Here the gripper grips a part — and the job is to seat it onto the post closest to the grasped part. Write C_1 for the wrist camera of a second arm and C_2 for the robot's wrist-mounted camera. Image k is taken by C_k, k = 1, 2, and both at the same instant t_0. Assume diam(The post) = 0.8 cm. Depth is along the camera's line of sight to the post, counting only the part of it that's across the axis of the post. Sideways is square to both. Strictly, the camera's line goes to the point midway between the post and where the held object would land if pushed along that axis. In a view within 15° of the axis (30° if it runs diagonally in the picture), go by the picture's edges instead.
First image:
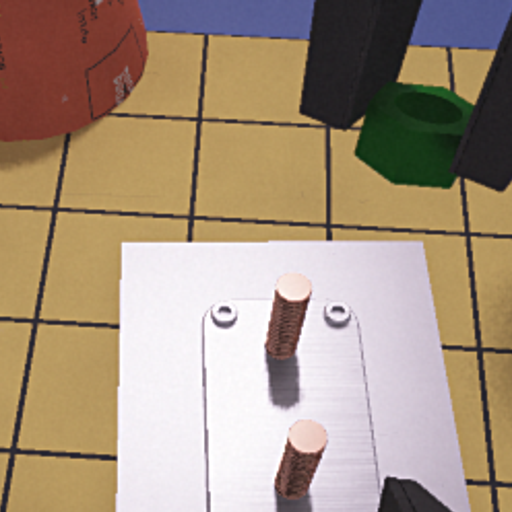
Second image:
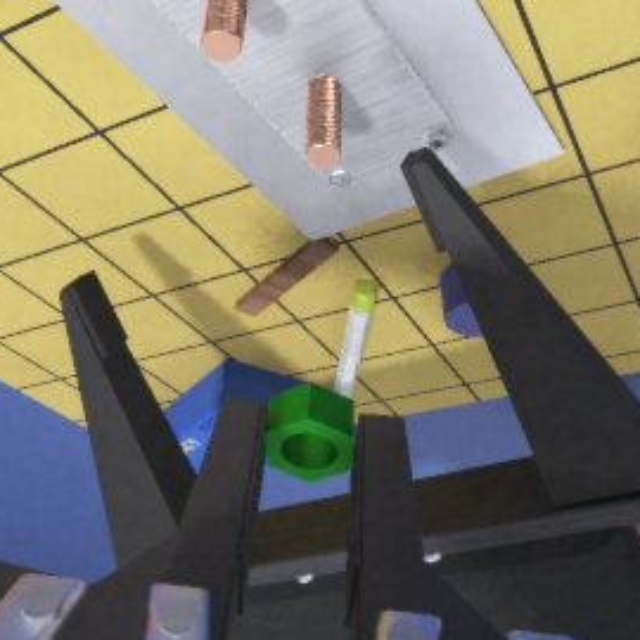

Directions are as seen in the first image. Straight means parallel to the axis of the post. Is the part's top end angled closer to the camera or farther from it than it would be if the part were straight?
It's angled farther from the camera.

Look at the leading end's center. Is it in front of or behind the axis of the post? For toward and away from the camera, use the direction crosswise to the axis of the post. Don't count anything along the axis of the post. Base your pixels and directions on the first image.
behind

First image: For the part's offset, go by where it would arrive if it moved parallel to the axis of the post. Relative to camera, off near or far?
Far
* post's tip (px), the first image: (307, 436)
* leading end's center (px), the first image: (409, 161)
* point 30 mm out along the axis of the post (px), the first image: (339, 345)
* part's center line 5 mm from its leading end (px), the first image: (423, 122)
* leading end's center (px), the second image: (312, 413)
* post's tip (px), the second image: (323, 156)
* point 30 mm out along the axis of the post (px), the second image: (321, 277)
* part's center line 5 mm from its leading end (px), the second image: (310, 441)
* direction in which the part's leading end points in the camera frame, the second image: [0.08, -0.52, 0.85]
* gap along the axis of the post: 0.0595 m
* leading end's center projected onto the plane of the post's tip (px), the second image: (318, 129)
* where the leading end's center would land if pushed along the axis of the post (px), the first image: (323, 401)

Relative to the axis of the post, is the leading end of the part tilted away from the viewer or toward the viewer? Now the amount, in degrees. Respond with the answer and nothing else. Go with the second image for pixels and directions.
16° away

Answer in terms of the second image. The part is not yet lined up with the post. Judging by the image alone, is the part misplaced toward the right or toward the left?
Toward the left

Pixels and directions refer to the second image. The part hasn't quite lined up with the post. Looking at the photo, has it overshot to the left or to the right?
It has overshot to the left.
